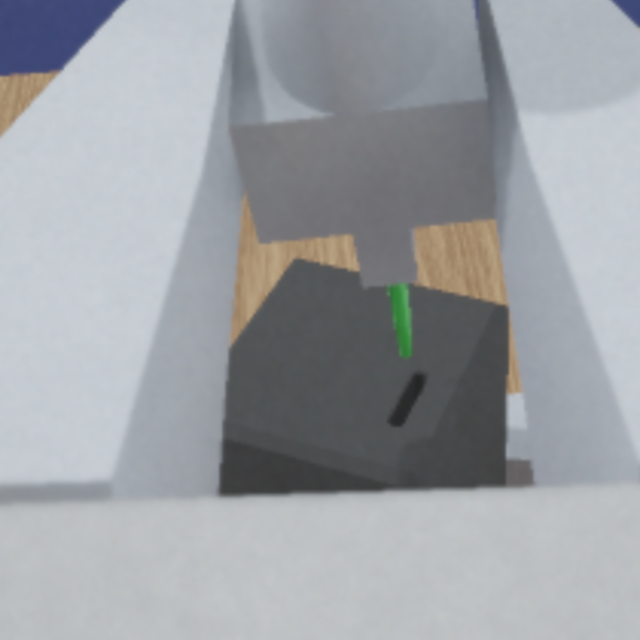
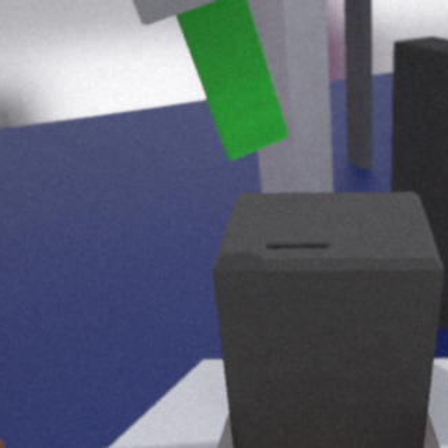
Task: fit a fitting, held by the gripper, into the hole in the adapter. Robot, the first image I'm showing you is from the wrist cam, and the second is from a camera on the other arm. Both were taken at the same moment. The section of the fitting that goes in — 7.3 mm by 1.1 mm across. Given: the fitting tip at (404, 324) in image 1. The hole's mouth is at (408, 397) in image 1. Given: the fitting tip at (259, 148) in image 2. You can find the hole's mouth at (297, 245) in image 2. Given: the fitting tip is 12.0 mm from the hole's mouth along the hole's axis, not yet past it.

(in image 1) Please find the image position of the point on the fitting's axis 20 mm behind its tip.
(378, 174)

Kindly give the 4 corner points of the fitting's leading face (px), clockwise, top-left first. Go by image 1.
(395, 292), (408, 291), (413, 358), (400, 359)

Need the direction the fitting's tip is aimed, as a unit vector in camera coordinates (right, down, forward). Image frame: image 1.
[0.12, 0.75, 0.65]

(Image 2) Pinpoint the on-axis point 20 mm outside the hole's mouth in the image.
(291, 67)

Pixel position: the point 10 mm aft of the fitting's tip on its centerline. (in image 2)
(226, 51)

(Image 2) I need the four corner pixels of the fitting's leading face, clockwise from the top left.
(228, 159), (286, 135), (289, 137), (230, 161)

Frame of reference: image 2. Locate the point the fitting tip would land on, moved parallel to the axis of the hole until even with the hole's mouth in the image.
(265, 249)

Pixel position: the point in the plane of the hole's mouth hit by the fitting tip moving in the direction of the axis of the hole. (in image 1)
(406, 427)

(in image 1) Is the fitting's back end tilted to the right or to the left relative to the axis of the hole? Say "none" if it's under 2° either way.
left

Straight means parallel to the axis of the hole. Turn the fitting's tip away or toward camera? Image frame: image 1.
toward

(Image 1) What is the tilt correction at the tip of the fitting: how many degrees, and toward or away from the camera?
14.6° toward the camera

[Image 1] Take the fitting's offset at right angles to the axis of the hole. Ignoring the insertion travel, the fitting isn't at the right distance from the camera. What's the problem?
It's too close to the camera.

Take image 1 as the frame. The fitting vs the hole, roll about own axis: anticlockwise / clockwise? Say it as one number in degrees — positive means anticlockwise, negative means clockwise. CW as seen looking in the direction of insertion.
+22.8

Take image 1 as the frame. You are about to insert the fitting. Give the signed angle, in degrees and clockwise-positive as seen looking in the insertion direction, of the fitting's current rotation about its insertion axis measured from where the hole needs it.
-22.8°

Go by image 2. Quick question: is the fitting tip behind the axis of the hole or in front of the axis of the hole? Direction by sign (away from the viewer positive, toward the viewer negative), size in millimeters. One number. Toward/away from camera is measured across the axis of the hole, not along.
-0.9

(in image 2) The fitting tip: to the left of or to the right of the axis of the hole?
left

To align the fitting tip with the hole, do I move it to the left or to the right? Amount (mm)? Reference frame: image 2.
3.9 mm right

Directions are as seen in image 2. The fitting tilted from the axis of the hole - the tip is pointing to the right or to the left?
right
